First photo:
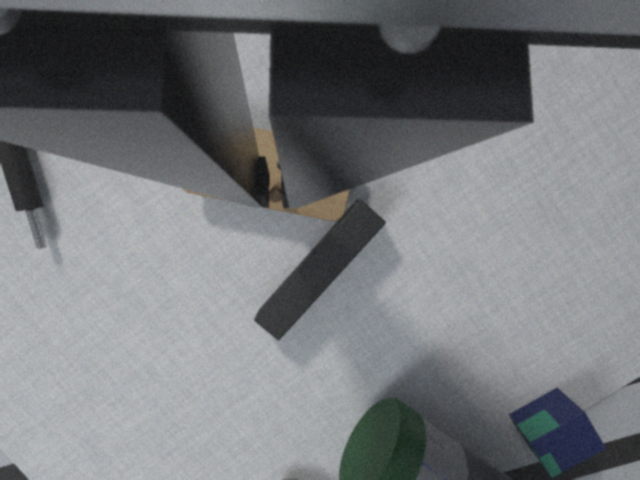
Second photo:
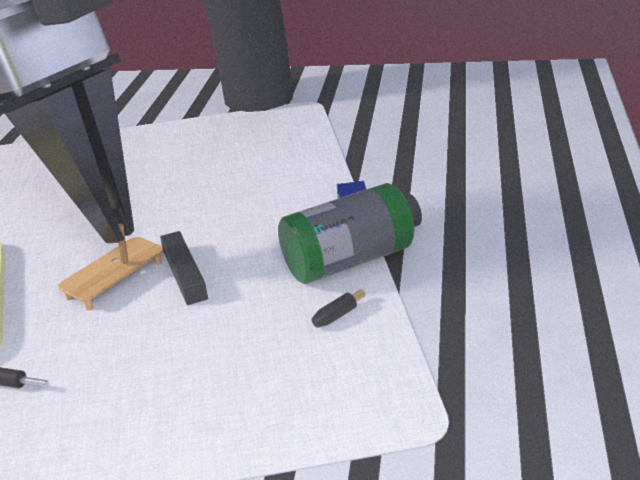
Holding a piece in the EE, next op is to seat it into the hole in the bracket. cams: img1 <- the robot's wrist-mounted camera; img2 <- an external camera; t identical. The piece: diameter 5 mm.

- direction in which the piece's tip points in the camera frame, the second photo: [-0.01, 0.85, 0.53]
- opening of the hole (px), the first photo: (283, 164)
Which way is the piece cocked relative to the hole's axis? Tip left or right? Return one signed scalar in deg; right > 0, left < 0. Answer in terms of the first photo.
-4
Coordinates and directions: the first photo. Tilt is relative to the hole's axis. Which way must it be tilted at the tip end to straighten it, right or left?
right
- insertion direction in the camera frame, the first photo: [0.01, -0.16, 0.99]
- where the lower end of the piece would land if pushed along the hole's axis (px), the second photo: (125, 264)
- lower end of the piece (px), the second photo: (124, 262)
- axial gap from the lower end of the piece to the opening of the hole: 1.6 mm
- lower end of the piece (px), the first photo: (278, 188)
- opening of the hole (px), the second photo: (115, 259)
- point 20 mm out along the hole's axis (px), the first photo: (277, 162)
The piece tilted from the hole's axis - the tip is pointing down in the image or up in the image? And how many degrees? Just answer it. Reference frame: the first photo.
up, 4 deg
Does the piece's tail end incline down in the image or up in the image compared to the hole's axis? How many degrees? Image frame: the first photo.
down, 4 deg
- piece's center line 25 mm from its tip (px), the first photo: (275, 194)
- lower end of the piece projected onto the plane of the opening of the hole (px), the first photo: (279, 187)
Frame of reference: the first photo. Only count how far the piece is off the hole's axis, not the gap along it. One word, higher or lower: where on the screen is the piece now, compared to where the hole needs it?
lower
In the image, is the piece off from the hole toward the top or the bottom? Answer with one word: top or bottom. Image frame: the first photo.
bottom
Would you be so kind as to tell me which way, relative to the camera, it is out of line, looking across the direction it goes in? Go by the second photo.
Toward the camera
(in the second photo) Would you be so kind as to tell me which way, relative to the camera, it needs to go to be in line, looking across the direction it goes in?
Away from the camera
